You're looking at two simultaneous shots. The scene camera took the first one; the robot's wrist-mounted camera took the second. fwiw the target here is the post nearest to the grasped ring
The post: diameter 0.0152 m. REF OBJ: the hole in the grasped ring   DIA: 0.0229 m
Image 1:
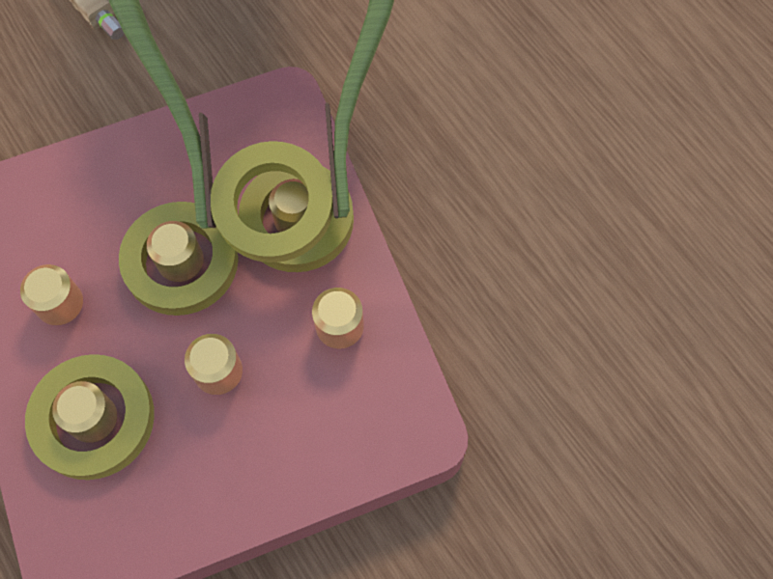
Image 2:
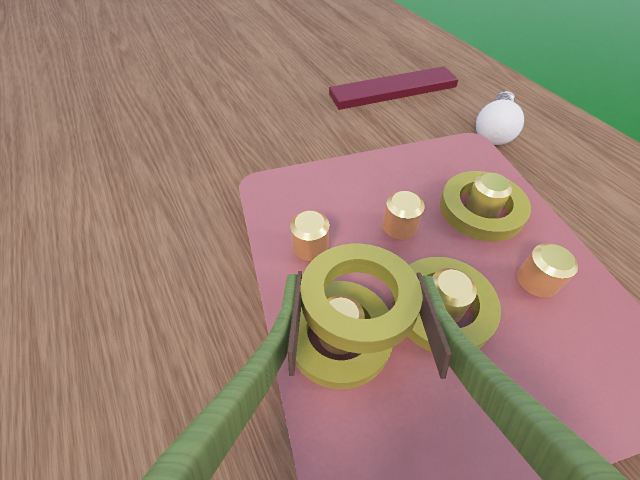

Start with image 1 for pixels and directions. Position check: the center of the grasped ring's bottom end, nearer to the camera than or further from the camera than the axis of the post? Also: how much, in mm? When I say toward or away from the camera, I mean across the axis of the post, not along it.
3 mm nearer
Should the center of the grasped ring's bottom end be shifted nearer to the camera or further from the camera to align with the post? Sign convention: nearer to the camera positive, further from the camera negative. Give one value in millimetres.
-3
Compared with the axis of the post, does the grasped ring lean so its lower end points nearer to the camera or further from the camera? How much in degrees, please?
6 degrees further
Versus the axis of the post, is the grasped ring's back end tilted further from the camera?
no
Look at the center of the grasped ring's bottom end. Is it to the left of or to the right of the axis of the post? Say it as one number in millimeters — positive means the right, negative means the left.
-6
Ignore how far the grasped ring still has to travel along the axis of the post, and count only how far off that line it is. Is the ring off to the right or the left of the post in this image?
The left
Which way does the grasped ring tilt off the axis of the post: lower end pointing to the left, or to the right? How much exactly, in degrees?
2 degrees right
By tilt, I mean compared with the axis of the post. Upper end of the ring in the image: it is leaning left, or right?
left
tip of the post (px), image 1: [292, 197]
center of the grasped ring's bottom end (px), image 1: [274, 205]
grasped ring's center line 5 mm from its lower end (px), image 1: [272, 200]
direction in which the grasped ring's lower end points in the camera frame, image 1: [0.02, 0.26, 0.96]
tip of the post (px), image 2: [341, 313]
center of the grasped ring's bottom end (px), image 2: [359, 300]
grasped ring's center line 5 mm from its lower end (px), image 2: [360, 290]
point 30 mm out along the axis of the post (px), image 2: [345, 259]
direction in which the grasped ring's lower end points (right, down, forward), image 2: [-0.01, 0.70, 0.71]
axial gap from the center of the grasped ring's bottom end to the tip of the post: 2 mm
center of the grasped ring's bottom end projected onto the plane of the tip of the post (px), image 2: [358, 303]
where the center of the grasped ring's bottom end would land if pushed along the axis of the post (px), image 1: [274, 208]
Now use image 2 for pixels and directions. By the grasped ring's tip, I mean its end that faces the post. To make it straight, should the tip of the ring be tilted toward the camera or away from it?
The tip should be tilted 7° away from the camera.
